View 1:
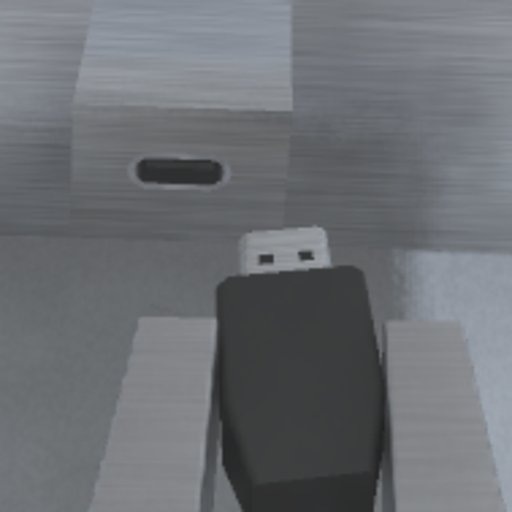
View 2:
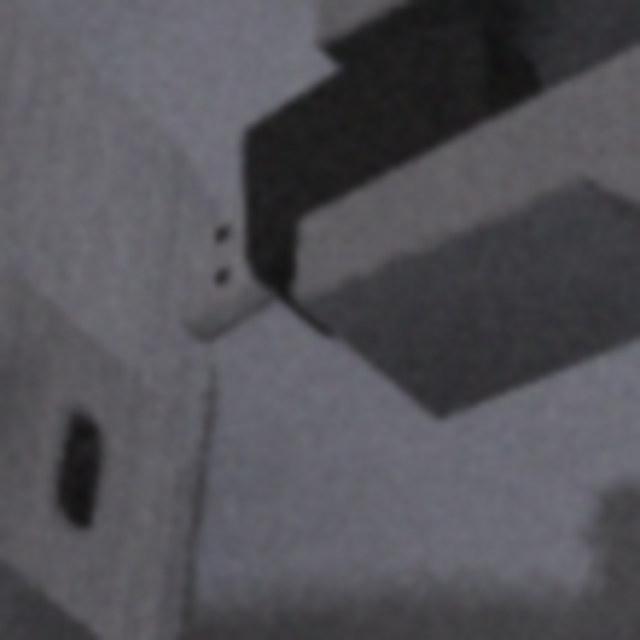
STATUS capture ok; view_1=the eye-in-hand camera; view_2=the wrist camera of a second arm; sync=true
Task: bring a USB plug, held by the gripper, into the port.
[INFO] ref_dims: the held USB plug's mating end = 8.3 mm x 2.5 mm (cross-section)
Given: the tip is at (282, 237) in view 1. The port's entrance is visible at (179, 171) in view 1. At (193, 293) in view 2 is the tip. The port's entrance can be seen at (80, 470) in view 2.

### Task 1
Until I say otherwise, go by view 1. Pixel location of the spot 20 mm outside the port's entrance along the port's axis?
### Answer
(161, 357)

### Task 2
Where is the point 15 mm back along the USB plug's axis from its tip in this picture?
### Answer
(299, 389)

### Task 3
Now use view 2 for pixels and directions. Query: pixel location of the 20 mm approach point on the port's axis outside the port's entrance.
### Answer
(344, 329)

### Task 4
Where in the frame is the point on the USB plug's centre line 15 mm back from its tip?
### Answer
(390, 171)

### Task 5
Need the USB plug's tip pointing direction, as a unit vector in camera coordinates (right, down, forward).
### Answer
[-0.81, 0.49, 0.31]

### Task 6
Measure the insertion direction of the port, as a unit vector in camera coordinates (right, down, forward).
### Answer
[-0.82, 0.43, 0.38]

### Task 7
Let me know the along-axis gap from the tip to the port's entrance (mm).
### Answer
7.6 mm

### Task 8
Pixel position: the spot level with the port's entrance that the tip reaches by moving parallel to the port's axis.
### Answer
(97, 346)

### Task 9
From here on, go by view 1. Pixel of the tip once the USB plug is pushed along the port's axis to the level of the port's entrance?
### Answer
(282, 174)

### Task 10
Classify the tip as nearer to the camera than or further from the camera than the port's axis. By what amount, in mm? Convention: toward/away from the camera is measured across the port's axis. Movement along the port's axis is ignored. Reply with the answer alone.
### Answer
0.0 mm

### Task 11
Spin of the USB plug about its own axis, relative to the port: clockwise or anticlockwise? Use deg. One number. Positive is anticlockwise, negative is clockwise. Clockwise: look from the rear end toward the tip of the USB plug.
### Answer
3

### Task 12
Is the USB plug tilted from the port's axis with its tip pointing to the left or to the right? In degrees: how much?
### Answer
left, 5 deg

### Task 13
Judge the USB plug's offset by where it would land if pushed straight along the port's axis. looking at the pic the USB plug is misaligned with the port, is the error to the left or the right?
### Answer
to the right
